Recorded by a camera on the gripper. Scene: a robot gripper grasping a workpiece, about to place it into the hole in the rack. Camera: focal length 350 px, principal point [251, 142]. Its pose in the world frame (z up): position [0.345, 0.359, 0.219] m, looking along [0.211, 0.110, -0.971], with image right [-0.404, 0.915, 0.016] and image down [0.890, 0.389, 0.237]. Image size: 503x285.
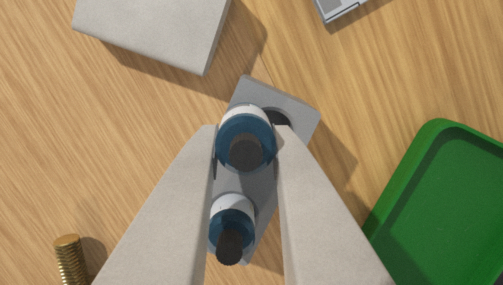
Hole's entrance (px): [269, 135]
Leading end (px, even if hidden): [245, 125]
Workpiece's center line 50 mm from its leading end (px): [245, 151]
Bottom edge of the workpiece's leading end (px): [245, 144]
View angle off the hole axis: 13°
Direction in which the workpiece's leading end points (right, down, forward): [-0.02, -0.24, 0.97]

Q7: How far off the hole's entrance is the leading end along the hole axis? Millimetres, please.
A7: Unclear when looking along the axis: about 0 to 8 mm. A side view would settle it.
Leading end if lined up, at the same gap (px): [270, 135]

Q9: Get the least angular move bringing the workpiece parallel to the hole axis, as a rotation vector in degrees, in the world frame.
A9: [0, 0, 0]

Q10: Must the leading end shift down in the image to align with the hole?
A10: Yes

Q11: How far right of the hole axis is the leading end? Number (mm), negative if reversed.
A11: -12.4

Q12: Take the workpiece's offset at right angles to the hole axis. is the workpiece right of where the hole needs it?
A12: no

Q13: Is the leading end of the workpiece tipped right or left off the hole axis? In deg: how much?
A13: 0°

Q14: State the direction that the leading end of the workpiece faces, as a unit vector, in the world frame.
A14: [0.00, 0.00, -1.00]

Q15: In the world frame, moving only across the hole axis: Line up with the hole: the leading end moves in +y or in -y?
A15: +y

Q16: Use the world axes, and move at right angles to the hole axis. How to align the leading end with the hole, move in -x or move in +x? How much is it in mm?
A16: -x, 0.2 mm
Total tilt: 0°
